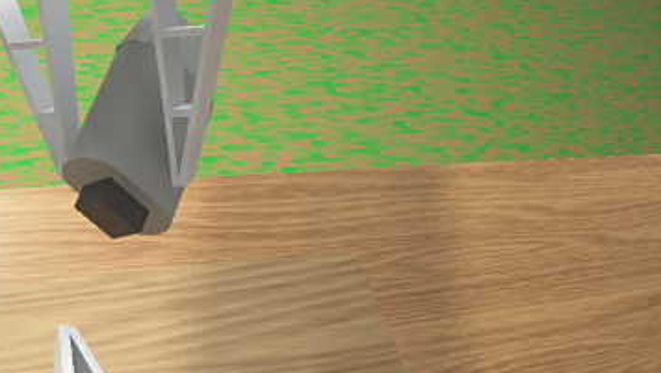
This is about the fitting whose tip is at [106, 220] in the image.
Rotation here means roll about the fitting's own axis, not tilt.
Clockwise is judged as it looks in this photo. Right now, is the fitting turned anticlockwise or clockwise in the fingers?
anticlockwise
